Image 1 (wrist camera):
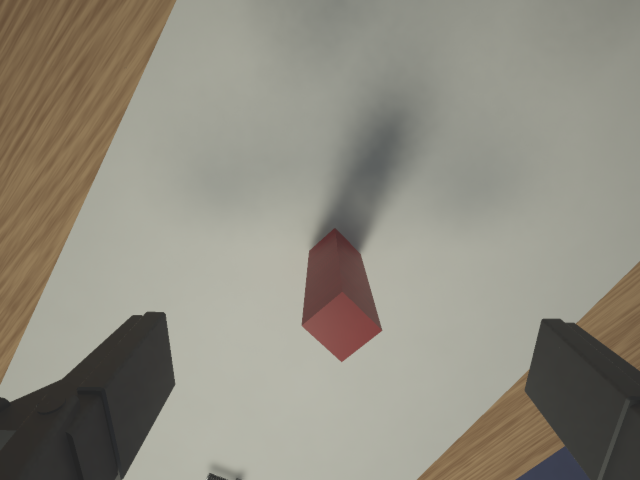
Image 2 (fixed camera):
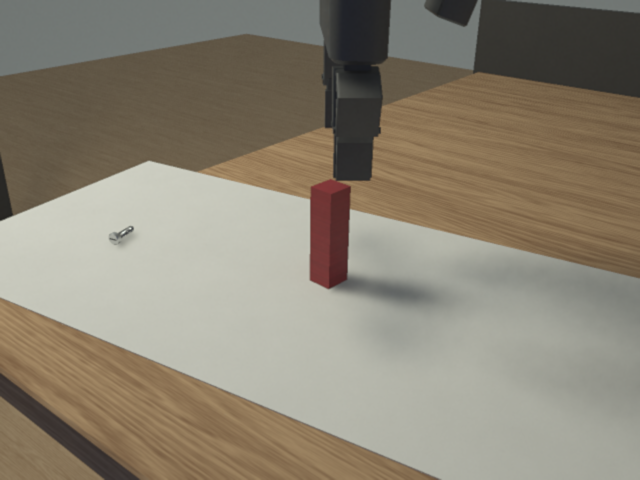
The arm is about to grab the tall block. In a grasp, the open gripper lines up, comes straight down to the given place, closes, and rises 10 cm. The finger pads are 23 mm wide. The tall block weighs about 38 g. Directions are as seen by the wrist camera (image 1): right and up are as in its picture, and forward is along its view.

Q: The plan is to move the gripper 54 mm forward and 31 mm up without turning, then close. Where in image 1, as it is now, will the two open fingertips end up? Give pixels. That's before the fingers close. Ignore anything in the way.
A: [219, 245] and [460, 249]

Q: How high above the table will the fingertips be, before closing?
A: 53 mm

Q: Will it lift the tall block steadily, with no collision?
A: No.
